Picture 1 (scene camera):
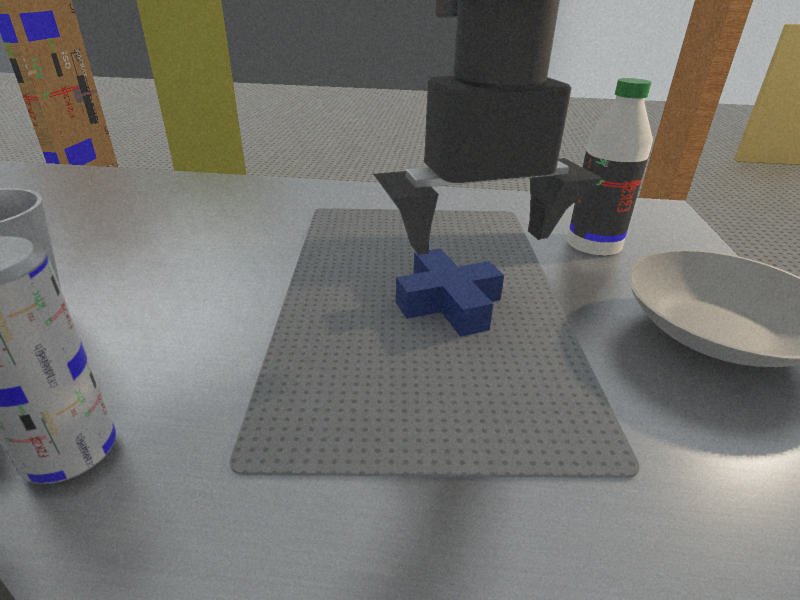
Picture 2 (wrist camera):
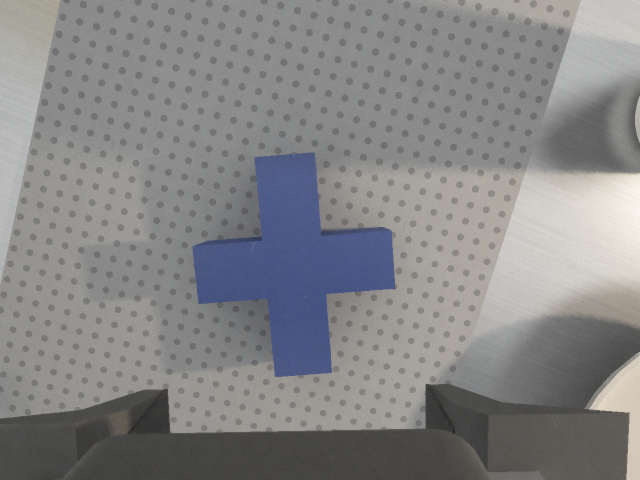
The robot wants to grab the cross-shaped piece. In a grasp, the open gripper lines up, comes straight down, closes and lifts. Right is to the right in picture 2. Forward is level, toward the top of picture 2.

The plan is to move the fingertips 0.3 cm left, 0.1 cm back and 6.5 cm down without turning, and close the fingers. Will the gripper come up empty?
No

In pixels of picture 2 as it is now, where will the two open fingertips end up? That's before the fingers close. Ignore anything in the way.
[209, 348] and [386, 345]

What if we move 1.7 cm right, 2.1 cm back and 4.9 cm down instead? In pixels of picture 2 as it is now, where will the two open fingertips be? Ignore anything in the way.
[245, 402] and [435, 399]

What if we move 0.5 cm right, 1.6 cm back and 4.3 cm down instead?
[214, 399] and [411, 395]
